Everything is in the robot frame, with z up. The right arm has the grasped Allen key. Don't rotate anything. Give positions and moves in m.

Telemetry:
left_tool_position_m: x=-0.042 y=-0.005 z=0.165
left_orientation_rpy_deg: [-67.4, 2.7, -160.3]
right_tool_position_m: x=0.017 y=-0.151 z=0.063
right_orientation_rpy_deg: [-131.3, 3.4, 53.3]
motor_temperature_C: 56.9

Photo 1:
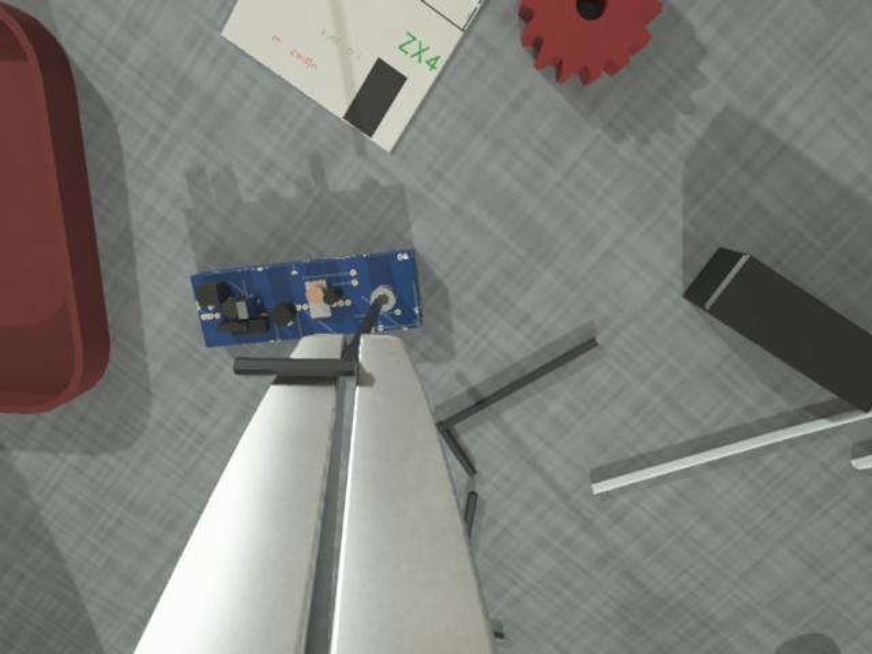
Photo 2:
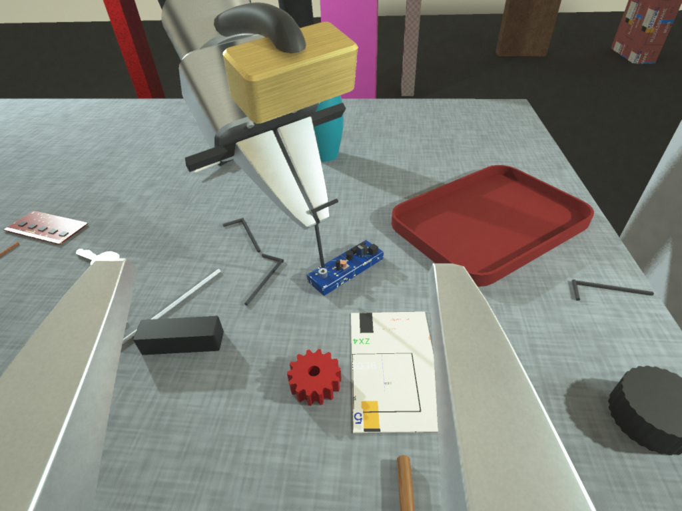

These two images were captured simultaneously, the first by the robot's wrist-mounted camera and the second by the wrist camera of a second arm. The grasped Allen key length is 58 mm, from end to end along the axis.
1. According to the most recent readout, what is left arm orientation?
[-67.4, 2.7, -160.3]
